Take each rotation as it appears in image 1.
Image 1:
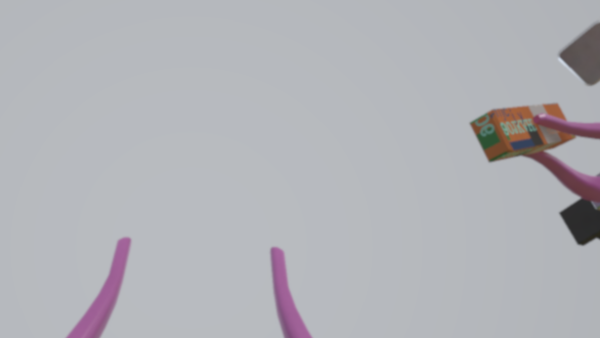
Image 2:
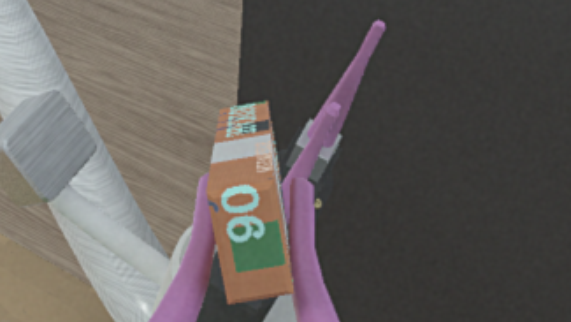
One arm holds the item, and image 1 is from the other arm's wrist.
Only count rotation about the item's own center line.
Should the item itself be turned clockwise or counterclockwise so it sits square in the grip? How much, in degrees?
14 degrees counterclockwise
